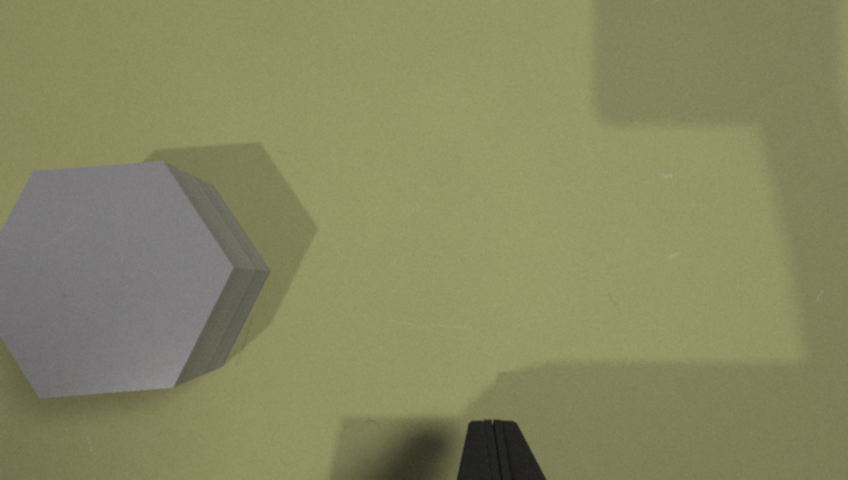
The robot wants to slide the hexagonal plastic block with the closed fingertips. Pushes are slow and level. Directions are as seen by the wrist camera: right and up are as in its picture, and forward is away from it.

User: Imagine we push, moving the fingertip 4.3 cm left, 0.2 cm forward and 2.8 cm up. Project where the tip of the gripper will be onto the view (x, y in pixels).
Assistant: (227, 253)

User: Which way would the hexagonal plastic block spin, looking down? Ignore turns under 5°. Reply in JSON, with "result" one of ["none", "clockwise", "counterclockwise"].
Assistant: {"result": "counterclockwise"}
